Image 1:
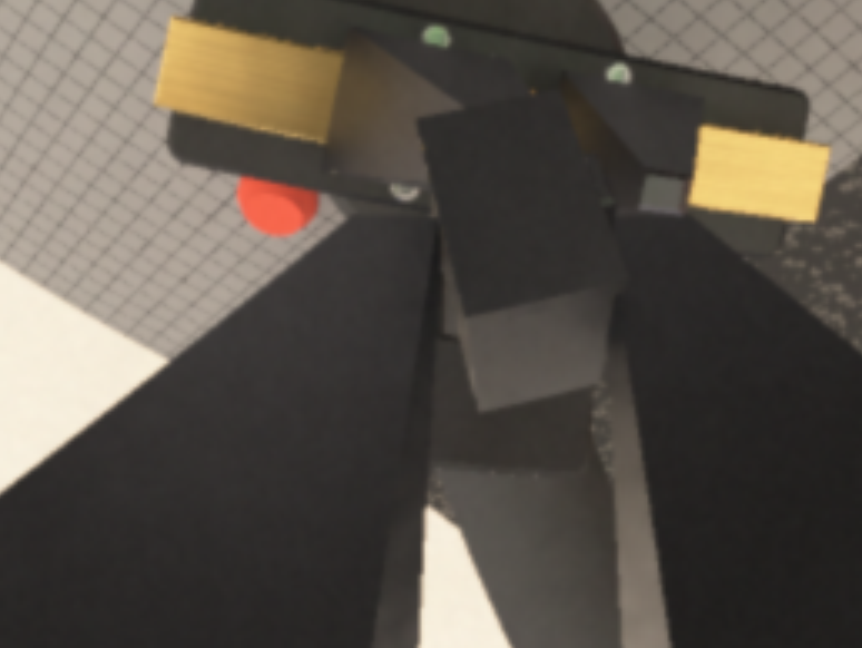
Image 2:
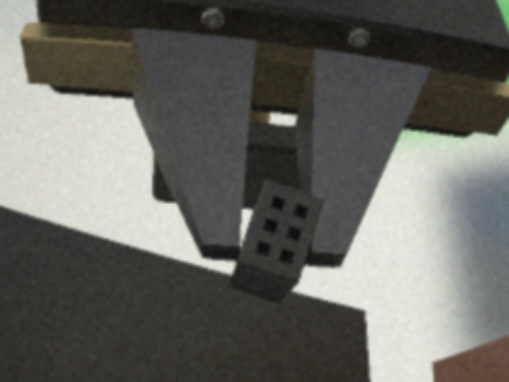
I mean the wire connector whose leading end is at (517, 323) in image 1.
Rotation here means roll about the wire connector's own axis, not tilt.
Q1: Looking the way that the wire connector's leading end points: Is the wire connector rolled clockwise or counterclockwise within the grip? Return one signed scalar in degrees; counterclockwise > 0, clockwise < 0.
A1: 15
